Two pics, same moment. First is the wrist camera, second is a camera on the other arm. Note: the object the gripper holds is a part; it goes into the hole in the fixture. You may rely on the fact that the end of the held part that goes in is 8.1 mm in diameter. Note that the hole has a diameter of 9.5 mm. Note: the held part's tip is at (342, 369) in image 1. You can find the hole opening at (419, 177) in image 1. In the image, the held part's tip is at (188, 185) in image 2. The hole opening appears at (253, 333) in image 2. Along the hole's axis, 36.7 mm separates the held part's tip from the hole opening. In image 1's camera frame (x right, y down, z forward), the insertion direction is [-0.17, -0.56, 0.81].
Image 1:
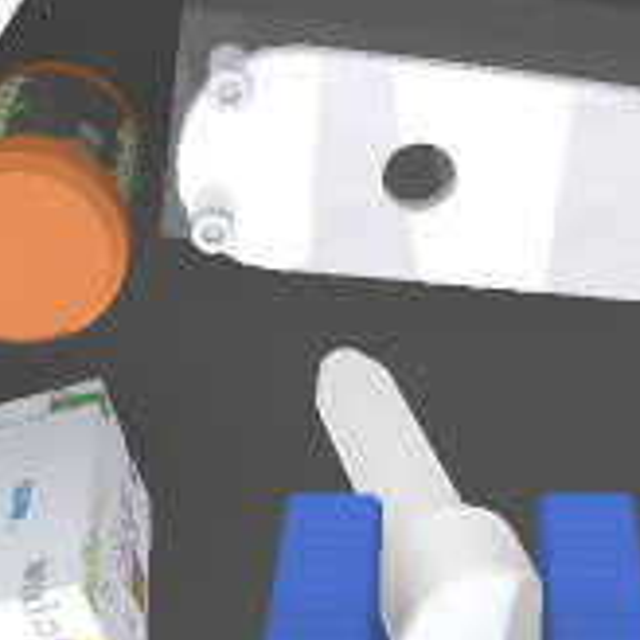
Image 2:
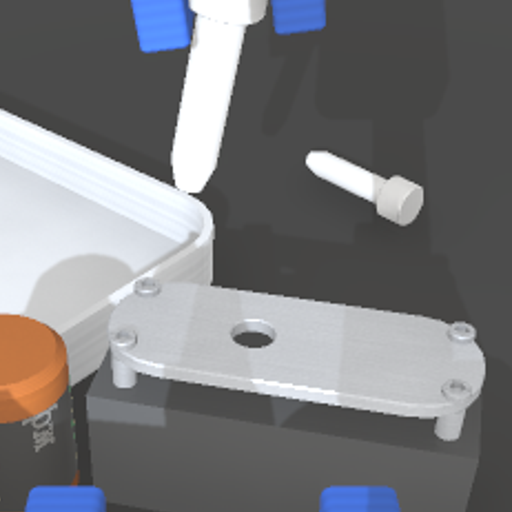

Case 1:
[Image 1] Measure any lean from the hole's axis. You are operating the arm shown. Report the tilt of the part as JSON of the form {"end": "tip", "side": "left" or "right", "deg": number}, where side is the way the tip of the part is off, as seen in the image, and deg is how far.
{"end": "tip", "side": "left", "deg": 9}

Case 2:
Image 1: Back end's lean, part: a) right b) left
a

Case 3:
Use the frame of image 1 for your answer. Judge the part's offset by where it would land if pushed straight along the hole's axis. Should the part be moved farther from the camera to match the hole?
No

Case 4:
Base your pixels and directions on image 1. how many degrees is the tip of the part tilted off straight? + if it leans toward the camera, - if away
+2°

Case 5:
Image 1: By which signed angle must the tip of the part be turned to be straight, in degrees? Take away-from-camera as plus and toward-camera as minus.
+2°

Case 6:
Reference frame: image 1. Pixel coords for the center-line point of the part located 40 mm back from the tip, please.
(472, 621)

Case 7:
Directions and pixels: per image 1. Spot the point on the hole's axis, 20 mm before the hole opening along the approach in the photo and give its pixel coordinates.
(444, 246)

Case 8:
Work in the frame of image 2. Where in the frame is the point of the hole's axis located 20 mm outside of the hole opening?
(258, 251)

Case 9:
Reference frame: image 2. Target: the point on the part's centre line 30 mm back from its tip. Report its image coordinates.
(220, 24)

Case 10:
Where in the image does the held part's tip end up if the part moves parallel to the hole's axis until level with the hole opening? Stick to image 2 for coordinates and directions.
(188, 345)

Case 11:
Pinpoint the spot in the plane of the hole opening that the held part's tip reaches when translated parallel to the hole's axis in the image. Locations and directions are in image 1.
(317, 220)
